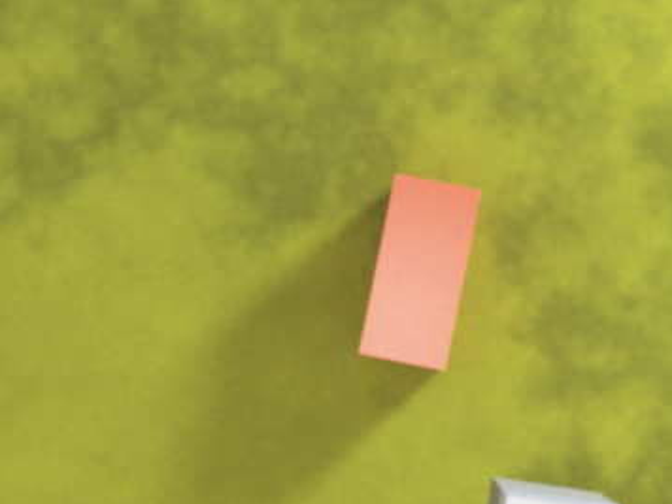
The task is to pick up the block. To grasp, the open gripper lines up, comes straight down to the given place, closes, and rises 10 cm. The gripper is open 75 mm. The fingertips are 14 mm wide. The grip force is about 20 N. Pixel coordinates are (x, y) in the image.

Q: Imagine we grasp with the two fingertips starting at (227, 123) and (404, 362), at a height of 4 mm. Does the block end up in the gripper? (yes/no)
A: no
